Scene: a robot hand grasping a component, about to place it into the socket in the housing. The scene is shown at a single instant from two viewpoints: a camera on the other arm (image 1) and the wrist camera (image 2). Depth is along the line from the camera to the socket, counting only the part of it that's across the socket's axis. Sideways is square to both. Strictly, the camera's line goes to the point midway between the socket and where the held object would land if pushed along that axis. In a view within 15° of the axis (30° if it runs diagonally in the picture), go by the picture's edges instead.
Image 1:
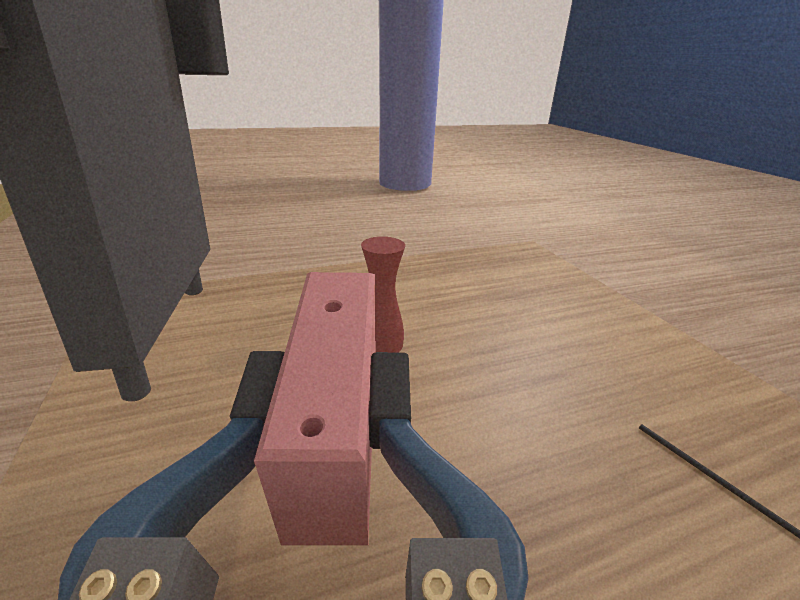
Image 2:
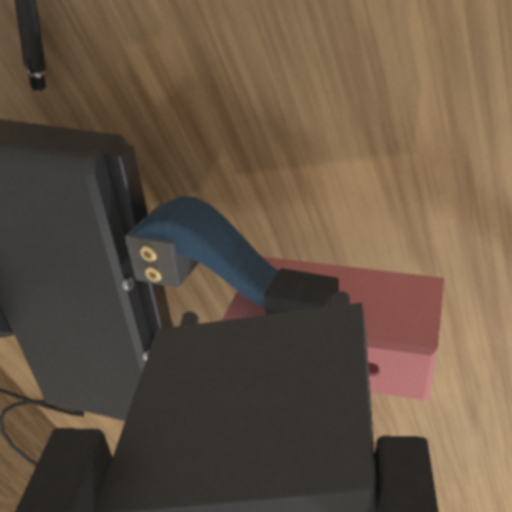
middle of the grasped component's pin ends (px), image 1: [171, 333]
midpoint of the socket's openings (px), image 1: [323, 356]
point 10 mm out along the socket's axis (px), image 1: [320, 329]
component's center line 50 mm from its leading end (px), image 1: [112, 96]
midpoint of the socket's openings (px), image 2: [307, 360]
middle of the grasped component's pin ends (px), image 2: [264, 307]
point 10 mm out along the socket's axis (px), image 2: [300, 379]
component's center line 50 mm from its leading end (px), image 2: [246, 440]
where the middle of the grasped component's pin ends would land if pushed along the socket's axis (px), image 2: [278, 277]
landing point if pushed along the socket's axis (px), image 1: [189, 379]

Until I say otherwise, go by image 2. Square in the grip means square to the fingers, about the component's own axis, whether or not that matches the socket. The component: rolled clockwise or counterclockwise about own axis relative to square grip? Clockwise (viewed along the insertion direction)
counterclockwise

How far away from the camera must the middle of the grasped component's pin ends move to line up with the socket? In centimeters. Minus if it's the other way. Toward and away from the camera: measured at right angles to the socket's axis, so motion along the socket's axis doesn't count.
2.89

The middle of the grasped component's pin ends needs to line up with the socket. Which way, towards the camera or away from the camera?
away

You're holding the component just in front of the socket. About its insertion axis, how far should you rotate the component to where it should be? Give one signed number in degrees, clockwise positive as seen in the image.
+10°

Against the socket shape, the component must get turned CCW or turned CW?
CW

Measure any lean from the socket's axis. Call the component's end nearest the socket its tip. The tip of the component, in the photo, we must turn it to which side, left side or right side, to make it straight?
right

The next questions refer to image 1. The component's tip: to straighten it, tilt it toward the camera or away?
Away, by 10°.
